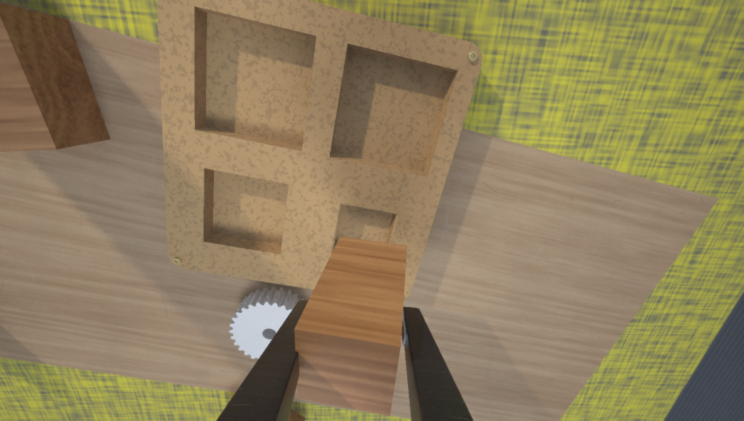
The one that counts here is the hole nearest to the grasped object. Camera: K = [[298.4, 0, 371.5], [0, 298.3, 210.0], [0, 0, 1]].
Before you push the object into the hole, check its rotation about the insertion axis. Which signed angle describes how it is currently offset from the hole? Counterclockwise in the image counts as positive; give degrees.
+8°
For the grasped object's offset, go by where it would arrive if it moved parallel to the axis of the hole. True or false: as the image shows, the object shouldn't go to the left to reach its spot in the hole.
False
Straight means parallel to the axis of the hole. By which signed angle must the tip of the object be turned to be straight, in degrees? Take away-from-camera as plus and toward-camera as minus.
+2°
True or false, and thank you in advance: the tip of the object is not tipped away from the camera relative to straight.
True
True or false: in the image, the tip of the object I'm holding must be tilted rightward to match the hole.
False
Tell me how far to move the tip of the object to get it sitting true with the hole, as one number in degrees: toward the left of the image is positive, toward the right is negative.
10°
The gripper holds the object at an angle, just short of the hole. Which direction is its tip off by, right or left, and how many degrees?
Right, 10 degrees
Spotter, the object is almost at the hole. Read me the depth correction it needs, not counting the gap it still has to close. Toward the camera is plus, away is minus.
+1.8 mm
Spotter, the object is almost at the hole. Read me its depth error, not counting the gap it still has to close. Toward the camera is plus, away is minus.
-1.8 mm
